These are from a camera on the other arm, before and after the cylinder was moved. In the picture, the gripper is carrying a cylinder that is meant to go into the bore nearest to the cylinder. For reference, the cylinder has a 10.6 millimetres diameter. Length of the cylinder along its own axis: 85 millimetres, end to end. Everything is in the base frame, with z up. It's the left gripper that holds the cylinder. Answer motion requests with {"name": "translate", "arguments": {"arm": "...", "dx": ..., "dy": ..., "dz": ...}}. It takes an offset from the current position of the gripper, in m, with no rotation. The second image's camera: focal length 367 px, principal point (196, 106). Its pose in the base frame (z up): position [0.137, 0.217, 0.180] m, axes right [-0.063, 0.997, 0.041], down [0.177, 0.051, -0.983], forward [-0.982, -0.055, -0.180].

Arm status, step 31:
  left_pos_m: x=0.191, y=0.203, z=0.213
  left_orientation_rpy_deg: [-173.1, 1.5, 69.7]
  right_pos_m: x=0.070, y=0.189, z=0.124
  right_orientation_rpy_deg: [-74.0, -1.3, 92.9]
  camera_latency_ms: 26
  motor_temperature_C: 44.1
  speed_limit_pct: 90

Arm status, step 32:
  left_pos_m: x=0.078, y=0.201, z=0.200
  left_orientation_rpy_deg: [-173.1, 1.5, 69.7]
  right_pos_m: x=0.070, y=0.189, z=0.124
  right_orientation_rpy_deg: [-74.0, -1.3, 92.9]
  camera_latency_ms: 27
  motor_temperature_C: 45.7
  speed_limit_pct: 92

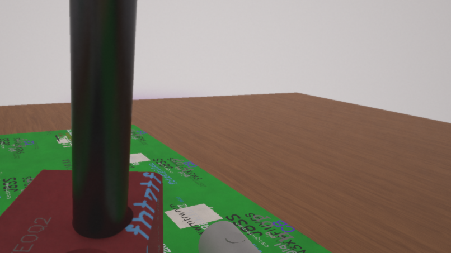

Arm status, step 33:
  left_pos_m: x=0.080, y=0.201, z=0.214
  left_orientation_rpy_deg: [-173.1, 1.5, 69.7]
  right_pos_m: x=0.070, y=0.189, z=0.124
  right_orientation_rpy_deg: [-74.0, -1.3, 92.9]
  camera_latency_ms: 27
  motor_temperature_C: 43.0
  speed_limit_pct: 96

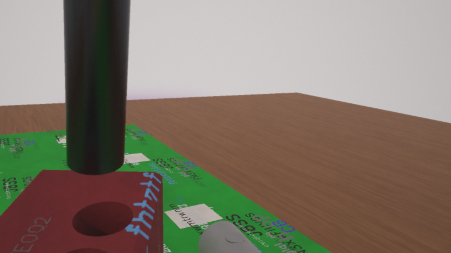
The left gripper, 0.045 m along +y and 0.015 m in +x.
{"name": "translate", "arguments": {"arm": "left", "dx": 0.015, "dy": 0.045, "dz": 0.000}}
